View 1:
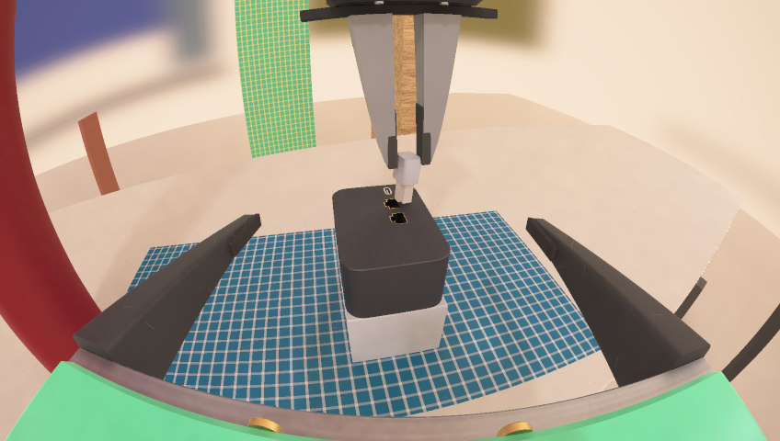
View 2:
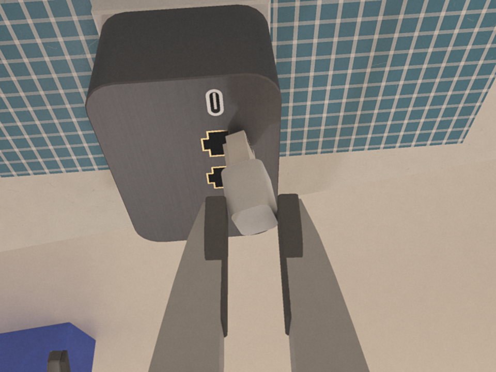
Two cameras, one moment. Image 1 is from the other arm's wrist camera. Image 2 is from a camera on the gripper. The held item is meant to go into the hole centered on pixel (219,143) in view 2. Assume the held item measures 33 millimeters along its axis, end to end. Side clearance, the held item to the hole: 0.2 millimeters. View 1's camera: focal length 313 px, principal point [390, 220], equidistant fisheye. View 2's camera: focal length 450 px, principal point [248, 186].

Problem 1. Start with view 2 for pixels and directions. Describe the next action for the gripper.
Tilt the held item's rear end 4° left, pivoting on its tip. Roll it 16° clockwise, as seen from its rear end. Shift the held item 7.1 mm left and 1.3 mm to the far side. Then slide it straight in.
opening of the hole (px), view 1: [393, 203]
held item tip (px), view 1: [402, 199]
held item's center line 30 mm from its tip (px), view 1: [407, 159]
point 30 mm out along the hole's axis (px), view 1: [394, 163]
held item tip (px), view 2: [239, 143]
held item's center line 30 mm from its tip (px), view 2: [253, 213]
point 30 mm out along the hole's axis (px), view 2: [222, 213]
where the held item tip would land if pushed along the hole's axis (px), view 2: [239, 139]
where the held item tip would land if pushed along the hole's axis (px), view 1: [402, 201]
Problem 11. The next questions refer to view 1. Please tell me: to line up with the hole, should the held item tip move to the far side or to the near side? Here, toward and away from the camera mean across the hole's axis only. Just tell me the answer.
near side
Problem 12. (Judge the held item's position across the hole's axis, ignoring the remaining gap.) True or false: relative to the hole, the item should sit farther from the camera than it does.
False
